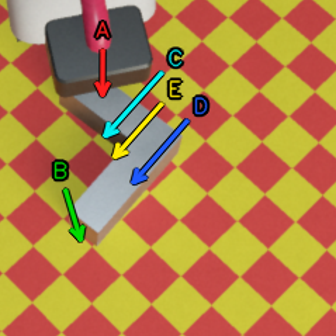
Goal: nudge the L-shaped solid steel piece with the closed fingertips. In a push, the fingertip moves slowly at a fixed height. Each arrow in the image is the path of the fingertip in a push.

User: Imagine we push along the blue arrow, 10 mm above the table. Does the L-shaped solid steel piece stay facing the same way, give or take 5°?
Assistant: No.
